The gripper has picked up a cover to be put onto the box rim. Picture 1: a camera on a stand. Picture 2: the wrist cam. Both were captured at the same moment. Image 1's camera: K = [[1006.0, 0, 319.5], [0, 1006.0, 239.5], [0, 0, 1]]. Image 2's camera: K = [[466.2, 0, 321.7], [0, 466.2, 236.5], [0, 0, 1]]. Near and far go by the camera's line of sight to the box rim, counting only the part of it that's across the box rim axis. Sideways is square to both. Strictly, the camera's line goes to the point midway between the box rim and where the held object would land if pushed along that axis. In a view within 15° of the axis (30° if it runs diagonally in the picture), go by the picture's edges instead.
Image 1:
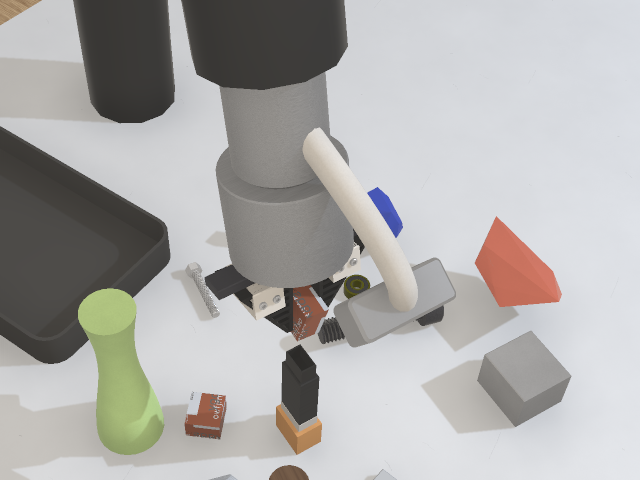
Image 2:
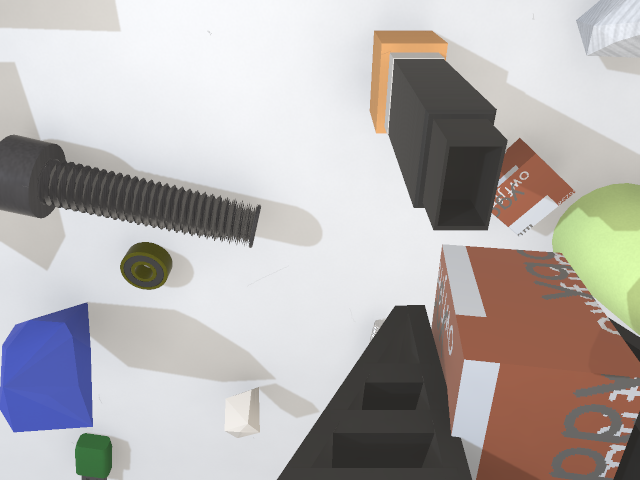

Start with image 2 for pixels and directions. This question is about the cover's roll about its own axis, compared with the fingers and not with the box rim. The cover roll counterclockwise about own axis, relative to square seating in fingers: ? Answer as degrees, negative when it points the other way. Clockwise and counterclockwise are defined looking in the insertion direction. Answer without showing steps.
-1
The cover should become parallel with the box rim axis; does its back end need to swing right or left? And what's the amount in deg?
3° right
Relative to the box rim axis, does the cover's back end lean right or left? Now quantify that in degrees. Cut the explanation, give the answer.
3° left
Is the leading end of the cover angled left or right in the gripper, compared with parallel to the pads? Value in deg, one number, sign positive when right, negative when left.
9
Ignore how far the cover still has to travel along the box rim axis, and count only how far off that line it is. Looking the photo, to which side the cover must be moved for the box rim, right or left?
Right
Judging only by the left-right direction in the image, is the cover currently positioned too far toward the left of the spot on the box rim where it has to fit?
Yes
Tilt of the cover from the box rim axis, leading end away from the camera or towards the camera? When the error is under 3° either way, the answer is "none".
away
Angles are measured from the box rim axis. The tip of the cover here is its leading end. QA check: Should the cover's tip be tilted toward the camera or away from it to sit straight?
The tip should be tilted 11° toward the camera.
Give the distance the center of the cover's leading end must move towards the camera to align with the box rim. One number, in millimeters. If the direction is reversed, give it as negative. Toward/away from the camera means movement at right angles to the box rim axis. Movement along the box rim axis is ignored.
5.6
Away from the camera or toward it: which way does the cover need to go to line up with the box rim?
toward
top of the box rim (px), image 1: [301, 358]
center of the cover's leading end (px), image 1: [297, 321]
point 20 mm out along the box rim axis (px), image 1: [301, 337]
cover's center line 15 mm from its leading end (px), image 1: [304, 306]
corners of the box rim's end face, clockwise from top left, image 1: [285, 351], [300, 344], [316, 365], [301, 373]
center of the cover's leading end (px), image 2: [487, 319]
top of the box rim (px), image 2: [468, 188]
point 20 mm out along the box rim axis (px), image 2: [509, 257]
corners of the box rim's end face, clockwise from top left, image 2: [447, 140], [507, 140], [487, 230], [433, 230]
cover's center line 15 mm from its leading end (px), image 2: [511, 401]
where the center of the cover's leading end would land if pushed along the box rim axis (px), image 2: [447, 229]
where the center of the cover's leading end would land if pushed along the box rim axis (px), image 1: [296, 346]
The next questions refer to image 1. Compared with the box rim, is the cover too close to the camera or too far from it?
Too far
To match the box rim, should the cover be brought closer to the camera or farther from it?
Closer
